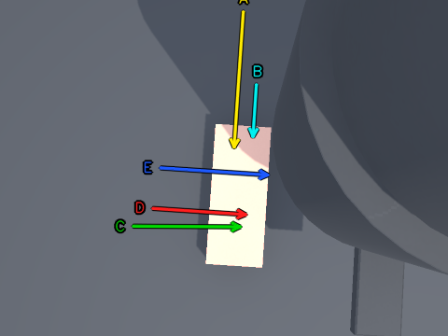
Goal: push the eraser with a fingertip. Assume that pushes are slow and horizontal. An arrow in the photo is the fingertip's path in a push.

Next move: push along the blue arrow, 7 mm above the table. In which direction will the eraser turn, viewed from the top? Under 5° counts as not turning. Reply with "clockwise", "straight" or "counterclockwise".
clockwise
